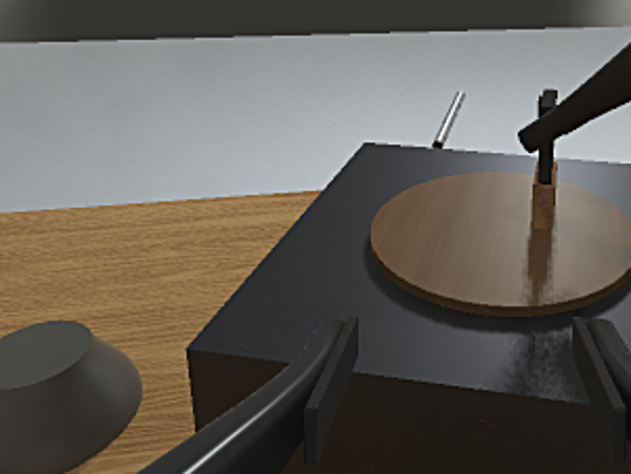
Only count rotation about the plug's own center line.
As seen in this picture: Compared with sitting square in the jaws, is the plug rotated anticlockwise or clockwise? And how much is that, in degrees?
Anticlockwise, 29°

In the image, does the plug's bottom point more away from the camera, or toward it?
Away

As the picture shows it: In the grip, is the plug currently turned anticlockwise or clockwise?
Anticlockwise

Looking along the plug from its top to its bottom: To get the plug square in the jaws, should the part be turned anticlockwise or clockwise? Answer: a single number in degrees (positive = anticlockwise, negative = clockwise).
-29
